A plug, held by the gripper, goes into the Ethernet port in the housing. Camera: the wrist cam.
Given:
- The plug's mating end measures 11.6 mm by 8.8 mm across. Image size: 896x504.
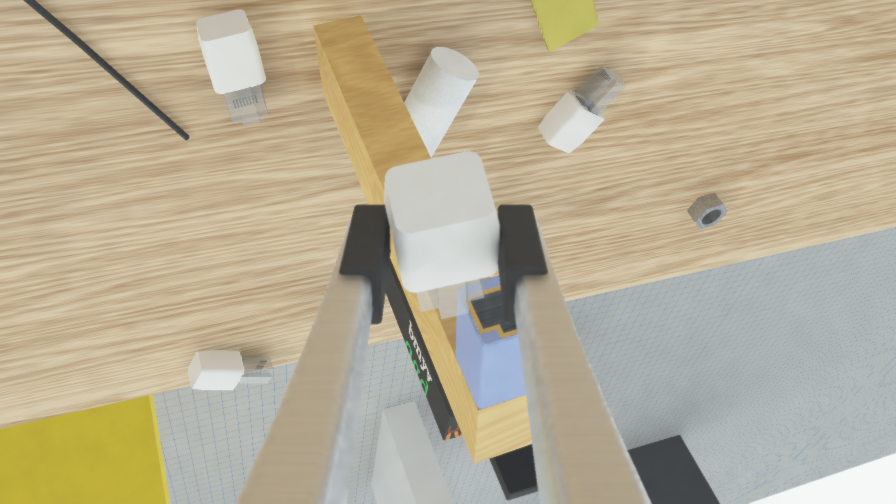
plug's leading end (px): [448, 288]
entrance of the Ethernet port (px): [505, 305]
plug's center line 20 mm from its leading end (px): [443, 237]
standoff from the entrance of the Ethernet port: 12.0 mm
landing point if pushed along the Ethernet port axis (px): [448, 325]

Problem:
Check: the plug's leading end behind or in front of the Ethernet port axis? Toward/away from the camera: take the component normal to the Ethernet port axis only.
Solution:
in front

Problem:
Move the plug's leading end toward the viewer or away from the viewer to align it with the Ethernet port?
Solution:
away

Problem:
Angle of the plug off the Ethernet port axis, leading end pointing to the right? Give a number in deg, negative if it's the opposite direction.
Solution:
1.8

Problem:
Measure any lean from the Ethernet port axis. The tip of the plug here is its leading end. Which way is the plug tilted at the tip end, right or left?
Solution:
Right

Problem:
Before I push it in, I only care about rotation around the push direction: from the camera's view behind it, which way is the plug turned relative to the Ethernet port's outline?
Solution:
Clockwise

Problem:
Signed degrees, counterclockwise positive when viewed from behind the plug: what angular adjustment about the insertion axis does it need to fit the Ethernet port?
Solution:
+7.6

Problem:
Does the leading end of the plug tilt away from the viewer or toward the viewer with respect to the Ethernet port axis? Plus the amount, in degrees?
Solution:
11.7° away

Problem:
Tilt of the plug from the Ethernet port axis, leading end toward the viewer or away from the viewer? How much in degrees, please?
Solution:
11.7° away
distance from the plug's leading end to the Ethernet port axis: 12.2 mm
